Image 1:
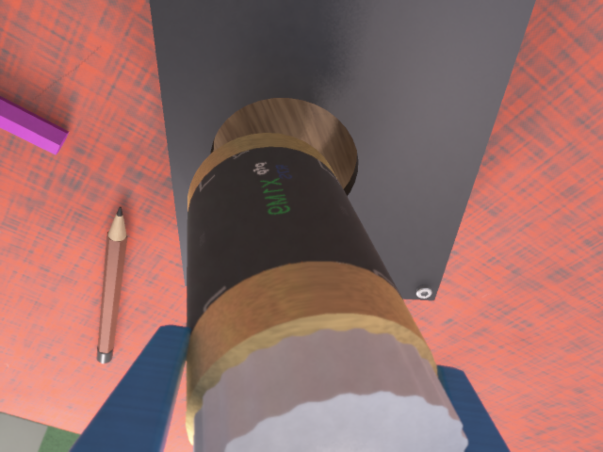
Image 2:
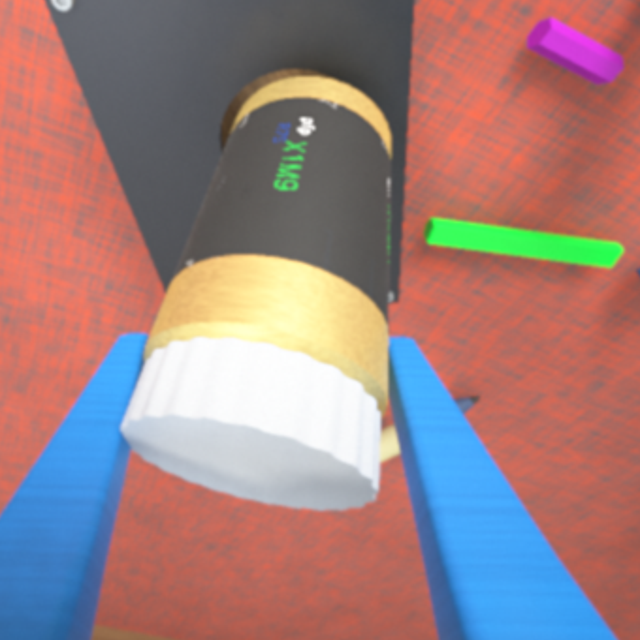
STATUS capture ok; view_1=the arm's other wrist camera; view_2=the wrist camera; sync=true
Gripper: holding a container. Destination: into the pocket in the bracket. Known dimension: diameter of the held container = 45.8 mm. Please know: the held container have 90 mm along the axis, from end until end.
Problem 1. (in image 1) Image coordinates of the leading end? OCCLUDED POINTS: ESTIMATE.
(263, 200)

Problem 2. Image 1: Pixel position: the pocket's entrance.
(284, 167)

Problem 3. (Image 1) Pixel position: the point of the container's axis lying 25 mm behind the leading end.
(275, 246)

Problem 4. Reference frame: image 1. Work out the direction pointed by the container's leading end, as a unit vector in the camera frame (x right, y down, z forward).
[-0.18, -0.53, 0.83]

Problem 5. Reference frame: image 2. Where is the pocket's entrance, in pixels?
(292, 140)

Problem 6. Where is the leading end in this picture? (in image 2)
(310, 142)

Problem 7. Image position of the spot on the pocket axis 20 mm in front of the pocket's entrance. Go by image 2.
(294, 174)

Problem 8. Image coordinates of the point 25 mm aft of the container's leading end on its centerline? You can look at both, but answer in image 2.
(298, 201)

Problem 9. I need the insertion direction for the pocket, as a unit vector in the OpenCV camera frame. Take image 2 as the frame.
[0.03, -0.63, 0.78]

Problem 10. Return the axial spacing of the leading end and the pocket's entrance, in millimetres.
11.8

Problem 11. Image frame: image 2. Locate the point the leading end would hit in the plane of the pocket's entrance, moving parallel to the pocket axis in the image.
(307, 124)

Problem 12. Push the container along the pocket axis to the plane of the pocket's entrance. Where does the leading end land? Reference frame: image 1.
(266, 179)

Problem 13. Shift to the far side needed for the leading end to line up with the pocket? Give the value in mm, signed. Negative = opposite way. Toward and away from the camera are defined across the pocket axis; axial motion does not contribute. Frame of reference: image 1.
-5.4

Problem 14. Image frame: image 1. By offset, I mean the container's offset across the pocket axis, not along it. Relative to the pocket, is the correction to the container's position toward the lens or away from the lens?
Toward the lens

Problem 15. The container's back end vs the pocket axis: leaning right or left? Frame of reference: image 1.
Right

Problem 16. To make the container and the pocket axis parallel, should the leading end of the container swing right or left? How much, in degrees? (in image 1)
11 degrees right

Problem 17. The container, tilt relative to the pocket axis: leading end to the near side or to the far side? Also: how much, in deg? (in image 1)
7 degrees to the far side

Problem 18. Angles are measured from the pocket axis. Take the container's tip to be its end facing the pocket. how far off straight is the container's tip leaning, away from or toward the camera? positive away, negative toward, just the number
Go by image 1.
+7°
